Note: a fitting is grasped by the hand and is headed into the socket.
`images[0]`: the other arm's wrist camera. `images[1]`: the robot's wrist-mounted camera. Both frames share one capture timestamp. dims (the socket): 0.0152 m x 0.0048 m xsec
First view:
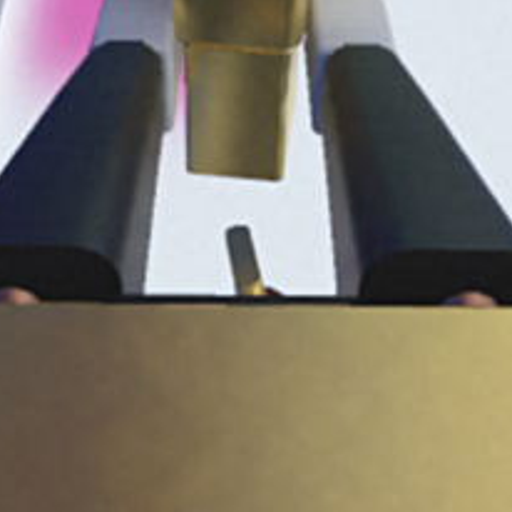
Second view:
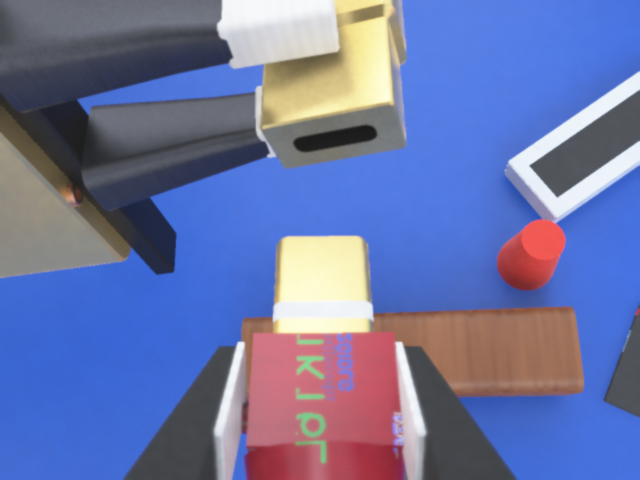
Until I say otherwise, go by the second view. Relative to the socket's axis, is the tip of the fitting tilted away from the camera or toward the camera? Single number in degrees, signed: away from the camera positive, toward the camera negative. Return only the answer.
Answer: 9
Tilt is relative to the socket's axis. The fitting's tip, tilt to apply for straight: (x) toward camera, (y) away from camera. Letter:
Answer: x
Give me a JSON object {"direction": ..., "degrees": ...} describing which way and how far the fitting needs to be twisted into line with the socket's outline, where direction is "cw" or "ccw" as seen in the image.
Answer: {"direction": "ccw", "degrees": 17}
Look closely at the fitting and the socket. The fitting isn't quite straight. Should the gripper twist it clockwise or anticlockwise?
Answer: anticlockwise
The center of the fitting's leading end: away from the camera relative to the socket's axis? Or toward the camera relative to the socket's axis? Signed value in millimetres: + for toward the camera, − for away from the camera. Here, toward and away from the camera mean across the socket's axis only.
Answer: -0.4
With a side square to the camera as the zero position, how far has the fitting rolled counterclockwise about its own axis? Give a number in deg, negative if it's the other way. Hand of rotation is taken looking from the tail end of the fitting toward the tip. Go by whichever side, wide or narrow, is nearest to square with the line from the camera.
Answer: -1
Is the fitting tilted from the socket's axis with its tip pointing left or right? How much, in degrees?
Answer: 0 degrees
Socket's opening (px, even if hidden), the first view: (245, 132)
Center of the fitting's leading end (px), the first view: (242, 253)
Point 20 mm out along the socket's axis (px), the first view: (242, 239)
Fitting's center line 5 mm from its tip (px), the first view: (246, 277)
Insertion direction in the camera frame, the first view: [0.02, -0.88, -0.47]
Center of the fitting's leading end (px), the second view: (322, 244)
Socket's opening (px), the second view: (334, 139)
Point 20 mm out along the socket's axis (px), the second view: (336, 238)
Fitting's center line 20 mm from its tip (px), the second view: (323, 356)
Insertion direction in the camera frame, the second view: [0.00, -0.88, 0.47]
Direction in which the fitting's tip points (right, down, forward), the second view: [-0.01, -0.80, 0.60]
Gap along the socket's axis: 20.9 mm
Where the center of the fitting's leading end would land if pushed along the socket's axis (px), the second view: (321, 140)
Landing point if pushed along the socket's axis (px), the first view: (244, 141)
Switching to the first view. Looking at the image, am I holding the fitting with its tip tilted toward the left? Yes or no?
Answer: Yes
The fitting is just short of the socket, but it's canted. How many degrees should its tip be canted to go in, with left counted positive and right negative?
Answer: -9°
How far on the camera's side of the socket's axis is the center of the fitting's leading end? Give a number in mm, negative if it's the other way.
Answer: 2.4
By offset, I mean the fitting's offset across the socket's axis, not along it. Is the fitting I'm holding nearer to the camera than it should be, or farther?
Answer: It's nearer than it should be.
